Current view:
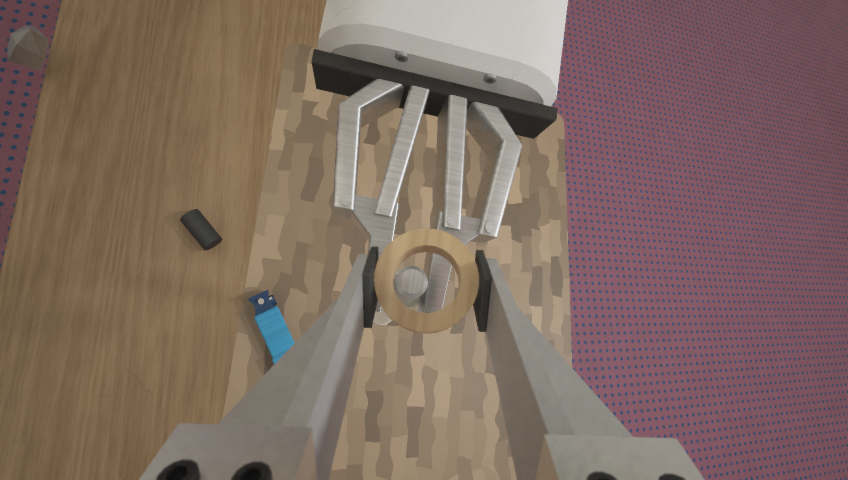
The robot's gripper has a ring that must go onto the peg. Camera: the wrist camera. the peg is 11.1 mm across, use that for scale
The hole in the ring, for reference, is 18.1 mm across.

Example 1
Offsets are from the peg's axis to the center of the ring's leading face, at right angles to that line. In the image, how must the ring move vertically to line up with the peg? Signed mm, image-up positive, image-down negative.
+4 mm
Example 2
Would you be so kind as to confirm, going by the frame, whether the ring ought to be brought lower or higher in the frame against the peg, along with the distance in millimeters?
Higher, 4 mm
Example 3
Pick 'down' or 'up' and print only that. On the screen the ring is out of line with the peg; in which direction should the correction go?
up
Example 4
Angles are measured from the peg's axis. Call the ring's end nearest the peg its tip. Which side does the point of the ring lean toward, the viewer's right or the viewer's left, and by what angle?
The viewer's right, 10.0°
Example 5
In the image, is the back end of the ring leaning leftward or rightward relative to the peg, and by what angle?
Leftward, 10.0°
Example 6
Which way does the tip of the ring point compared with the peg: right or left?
Right
